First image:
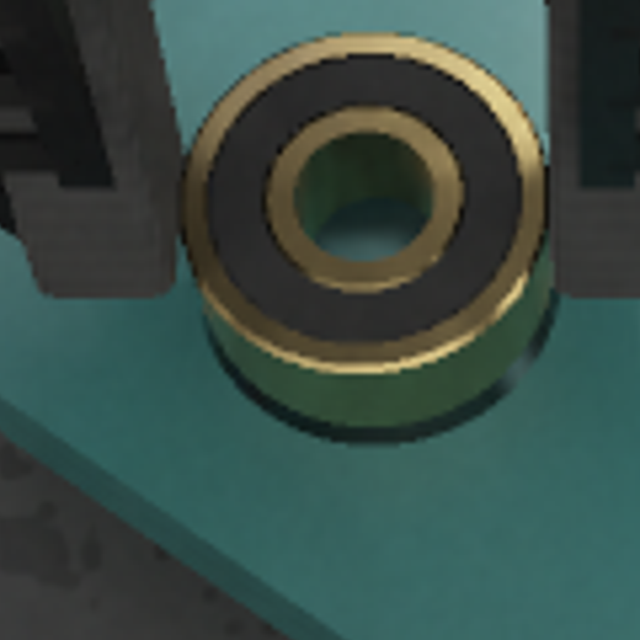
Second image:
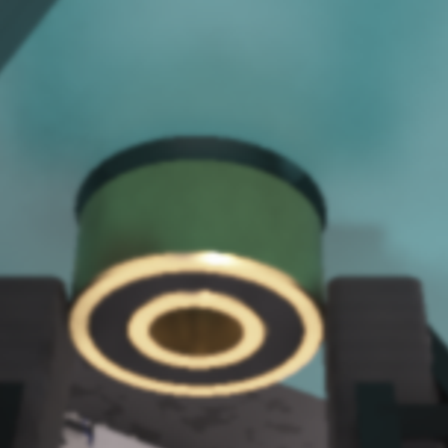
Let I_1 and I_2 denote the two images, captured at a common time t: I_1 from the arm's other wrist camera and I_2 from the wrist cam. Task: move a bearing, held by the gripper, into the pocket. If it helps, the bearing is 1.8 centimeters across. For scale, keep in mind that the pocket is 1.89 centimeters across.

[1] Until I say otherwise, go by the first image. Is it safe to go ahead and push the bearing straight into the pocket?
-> Yes. It's lined up and straight, so push it straight in.
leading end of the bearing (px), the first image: (376, 259)
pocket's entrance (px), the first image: (379, 271)
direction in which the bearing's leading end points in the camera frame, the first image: [0.00, 0.38, 0.93]
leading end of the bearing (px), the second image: (200, 237)
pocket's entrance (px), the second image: (201, 217)
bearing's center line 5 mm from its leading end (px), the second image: (198, 294)
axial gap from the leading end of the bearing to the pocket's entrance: 1.8 mm
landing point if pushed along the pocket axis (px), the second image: (201, 217)
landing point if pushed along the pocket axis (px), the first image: (379, 272)
